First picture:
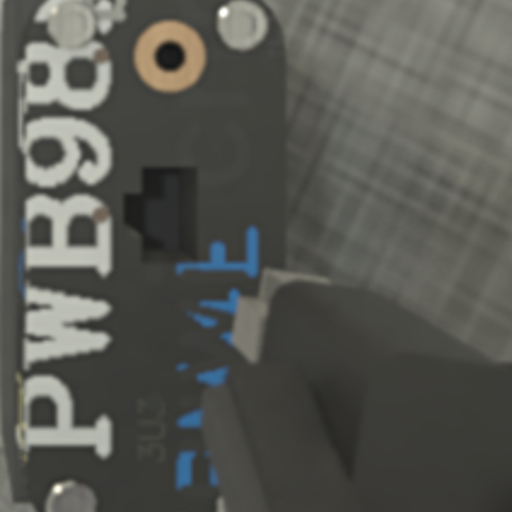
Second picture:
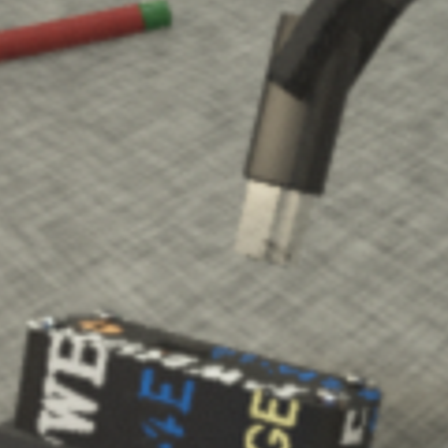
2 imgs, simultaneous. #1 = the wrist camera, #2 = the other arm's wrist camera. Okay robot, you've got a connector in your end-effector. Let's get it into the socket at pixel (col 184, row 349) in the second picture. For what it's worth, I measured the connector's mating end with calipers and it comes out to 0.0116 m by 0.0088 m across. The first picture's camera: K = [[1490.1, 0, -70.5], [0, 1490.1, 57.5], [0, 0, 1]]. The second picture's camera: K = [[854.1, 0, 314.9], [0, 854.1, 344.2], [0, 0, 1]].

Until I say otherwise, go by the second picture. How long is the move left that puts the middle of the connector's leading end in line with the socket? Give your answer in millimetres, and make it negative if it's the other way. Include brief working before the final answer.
Leading end at [265, 260], socket at [184, 349]
Gap along the axis ≈ 20.3 mm
Pushed straight in, it lands at [246, 356]
Its miss has a component of 62.9 px right
Scale that way ≈ 4.93 px/mm
Offset = 62.9 / 4.93 = 12.8 mm
Final answer: 12.8
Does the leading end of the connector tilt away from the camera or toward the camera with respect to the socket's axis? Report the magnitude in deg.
0°
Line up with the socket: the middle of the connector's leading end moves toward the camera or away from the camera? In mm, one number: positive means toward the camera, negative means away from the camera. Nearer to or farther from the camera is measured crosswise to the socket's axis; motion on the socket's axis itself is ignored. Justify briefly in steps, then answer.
Leading end at [265, 260], socket at [184, 349]
Gap along the axis ≈ 20.3 mm
Pushed straight in, it lands at [246, 356]
Its miss has a component of 4.4 px away from the camera
Scale that way ≈ 0.92 px/mm
Offset = 4.4 / 0.92 = 4.8 mm
Final answer: 4.8
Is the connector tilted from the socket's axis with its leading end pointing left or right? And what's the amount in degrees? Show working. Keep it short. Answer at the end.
Leading end at [265, 260]
30 mm back along its center line: [300, 113]
If it were straight, that would be at [294, 111]
The difference has a component of 6.3 px right
At about 5.04 px/mm, that's 6.3 / 5.04 = 1.2 mm
Its tail end leans asin(1.2 / 30) = 2° that way, so its leading end points left
Final answer: Left, 2°
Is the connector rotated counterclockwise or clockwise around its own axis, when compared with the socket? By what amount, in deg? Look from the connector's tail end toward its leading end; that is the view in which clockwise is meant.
Clockwise, 9°
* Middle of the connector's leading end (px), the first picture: [285, 326]
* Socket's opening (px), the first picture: [169, 215]
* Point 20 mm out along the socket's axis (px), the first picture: [198, 232]
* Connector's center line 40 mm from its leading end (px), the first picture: [408, 427]
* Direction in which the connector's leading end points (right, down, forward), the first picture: [-0.01, -0.02, 1.00]
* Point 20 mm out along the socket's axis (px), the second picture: [201, 251]
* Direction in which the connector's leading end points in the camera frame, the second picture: [-0.24, 0.96, 0.15]
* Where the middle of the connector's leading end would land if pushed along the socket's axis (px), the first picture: [246, 298]
